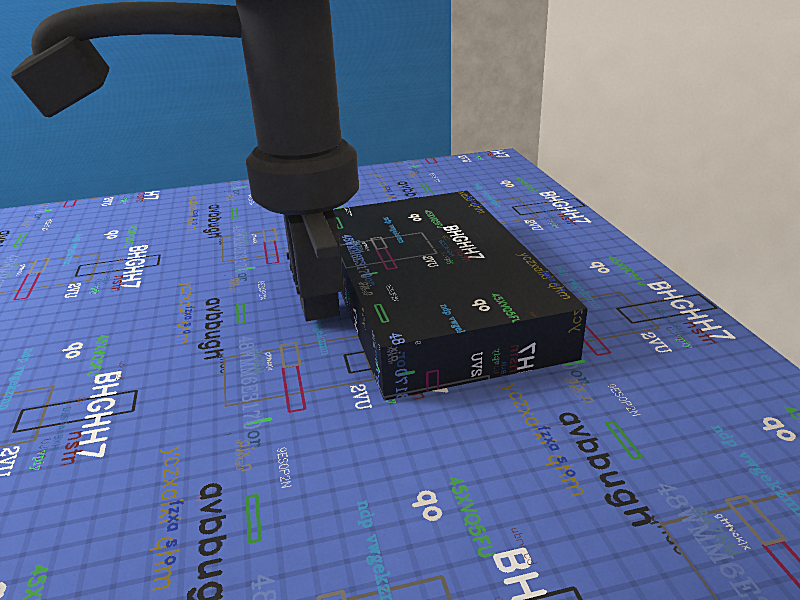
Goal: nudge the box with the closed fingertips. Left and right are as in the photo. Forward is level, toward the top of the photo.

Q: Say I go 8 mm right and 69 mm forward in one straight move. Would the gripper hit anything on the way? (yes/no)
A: yes
